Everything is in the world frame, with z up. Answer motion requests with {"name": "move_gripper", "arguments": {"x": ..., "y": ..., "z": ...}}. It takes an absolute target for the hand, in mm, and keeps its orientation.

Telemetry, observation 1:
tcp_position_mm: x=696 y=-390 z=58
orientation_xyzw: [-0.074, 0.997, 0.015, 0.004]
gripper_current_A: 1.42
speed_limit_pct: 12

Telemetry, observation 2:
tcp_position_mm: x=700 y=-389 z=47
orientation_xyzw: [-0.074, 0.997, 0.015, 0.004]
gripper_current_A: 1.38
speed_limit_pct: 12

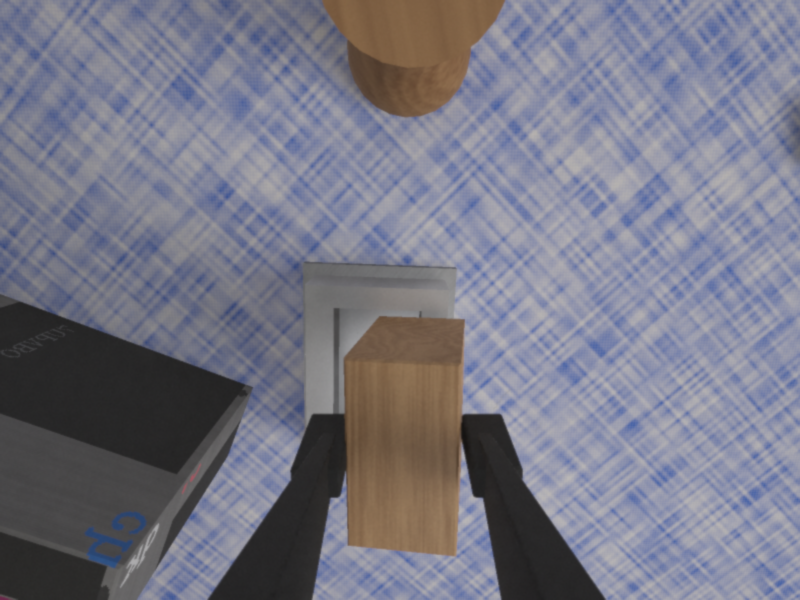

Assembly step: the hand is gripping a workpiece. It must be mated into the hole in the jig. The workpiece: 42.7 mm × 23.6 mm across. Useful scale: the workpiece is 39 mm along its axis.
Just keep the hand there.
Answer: {"name": "move_gripper", "arguments": {"x": 700, "y": -389, "z": 47}}
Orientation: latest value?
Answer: [-0.074, 0.997, 0.015, 0.004]
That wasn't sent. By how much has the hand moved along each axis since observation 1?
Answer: x=4 y=1 z=-11
